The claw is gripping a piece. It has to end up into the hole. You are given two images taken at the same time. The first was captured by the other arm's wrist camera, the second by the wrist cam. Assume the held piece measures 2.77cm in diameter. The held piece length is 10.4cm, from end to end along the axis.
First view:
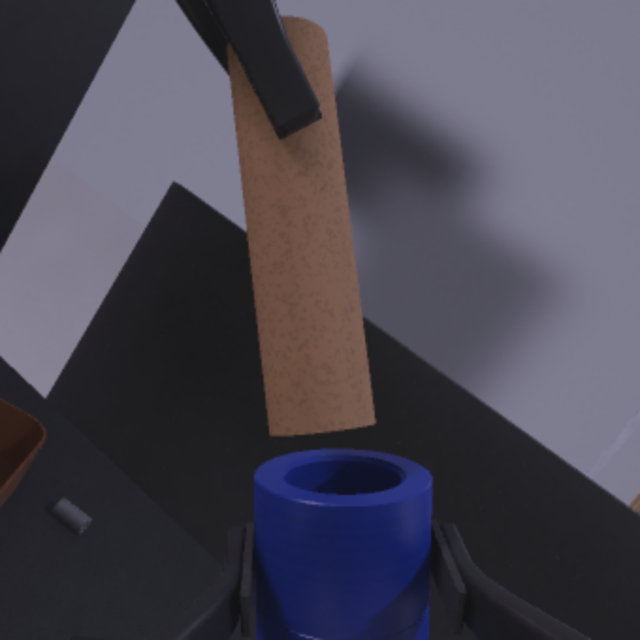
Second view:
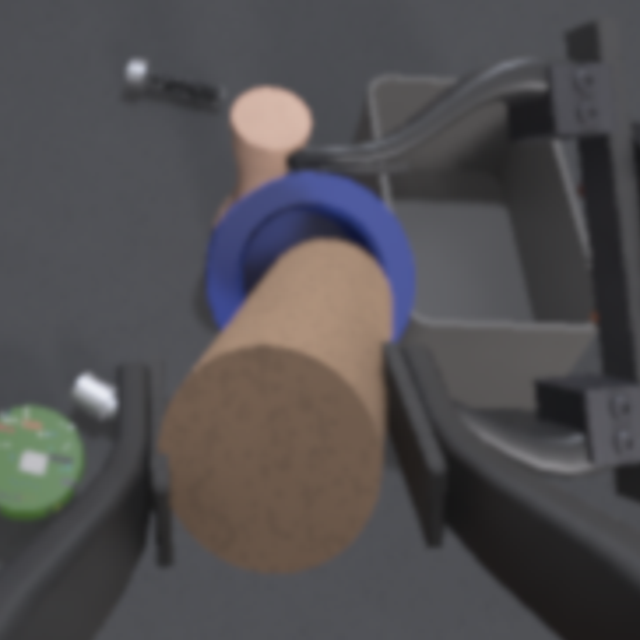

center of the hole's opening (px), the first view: (342, 472)
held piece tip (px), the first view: (322, 429)
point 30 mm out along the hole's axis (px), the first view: (343, 360)
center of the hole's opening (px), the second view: (311, 277)
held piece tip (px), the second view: (327, 305)
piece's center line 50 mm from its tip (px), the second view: (306, 358)
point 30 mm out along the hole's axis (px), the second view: (326, 283)
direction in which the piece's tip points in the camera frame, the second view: [0.18, 0.05, 0.98]
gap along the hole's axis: 12.3 mm
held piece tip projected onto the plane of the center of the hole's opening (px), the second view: (320, 302)
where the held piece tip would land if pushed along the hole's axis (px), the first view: (322, 474)
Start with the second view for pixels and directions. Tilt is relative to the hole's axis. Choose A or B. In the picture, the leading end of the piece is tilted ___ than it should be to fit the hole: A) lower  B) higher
B
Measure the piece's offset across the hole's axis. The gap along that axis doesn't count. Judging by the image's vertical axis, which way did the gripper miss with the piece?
Down
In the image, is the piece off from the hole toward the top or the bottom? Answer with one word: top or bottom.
bottom
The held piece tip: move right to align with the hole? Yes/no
no
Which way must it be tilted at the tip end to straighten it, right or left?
left
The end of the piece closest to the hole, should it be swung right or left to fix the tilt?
It should be swung left.
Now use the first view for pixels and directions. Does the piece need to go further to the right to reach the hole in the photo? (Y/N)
Y
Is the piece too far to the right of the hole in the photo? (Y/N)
N
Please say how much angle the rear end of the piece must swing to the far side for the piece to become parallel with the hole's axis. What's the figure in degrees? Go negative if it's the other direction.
-10
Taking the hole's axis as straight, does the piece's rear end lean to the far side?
yes
